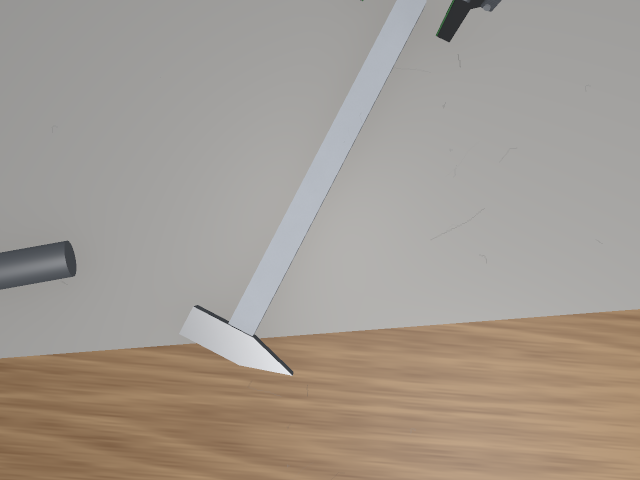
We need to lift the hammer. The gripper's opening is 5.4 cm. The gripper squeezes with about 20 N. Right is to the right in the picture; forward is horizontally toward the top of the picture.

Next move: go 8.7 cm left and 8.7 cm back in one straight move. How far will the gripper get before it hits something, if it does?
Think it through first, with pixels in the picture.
Path of the gripper's tip: (403, 10) to (274, 138)
Height above the table: 1.2 cm to 1.2 cm
After 5.1 cm, a finger hits the hammer at (393, 64).
Answer: About 5.1 cm
